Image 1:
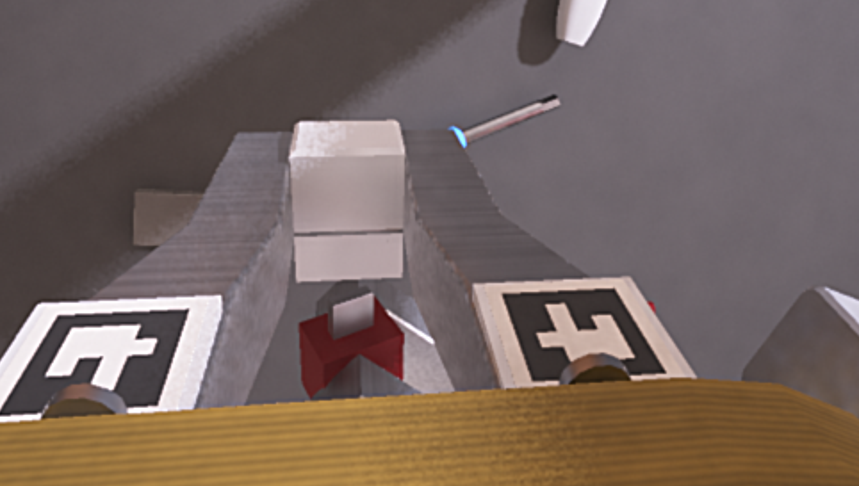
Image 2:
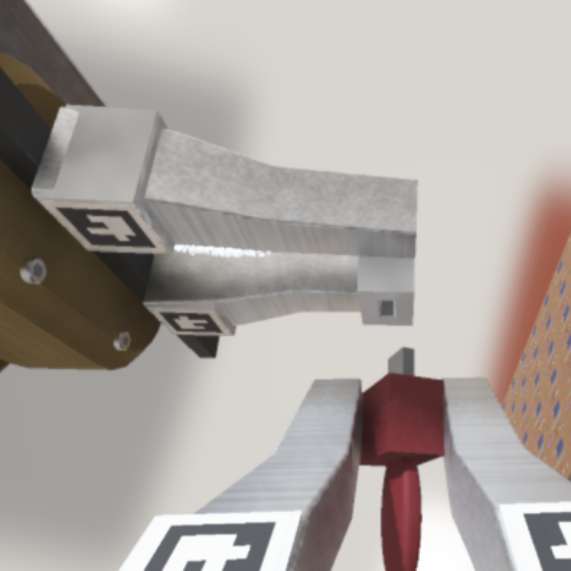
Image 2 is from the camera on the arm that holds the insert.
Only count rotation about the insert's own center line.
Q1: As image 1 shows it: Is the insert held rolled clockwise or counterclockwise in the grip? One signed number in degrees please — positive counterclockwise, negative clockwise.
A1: 24
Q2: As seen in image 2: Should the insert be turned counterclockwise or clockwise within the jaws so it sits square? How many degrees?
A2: Counterclockwise, 24°
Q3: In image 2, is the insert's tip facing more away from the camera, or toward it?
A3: Away
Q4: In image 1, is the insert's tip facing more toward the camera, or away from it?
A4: Toward
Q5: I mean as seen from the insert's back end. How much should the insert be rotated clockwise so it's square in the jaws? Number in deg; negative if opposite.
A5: -24
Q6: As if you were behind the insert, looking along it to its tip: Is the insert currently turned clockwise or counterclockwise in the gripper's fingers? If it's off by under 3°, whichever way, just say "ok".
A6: Clockwise
